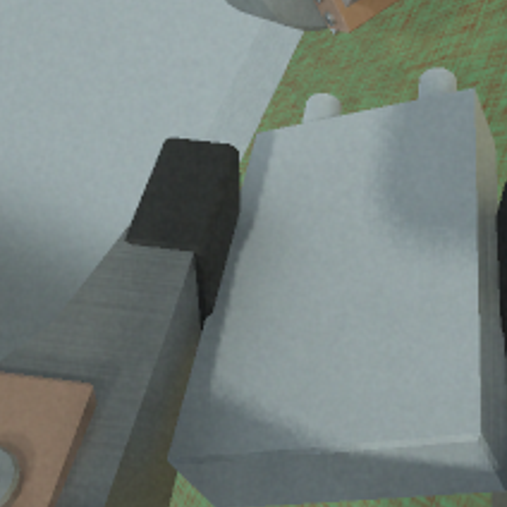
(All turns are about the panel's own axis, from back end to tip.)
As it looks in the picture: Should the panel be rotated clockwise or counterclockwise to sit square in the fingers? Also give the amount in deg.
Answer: clockwise, 24°
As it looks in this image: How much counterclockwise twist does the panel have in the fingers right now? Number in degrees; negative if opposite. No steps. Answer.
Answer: +24
